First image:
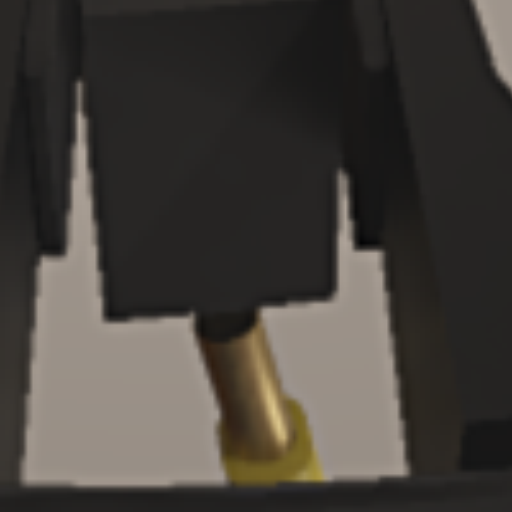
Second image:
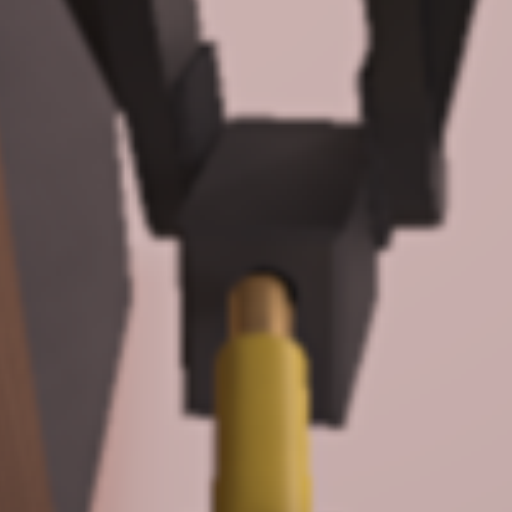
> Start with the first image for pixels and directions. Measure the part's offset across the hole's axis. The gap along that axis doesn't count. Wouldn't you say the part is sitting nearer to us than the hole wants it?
Yes
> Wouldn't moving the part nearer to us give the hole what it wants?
No
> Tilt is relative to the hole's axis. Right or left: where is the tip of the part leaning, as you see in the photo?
left
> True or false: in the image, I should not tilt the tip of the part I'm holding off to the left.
True
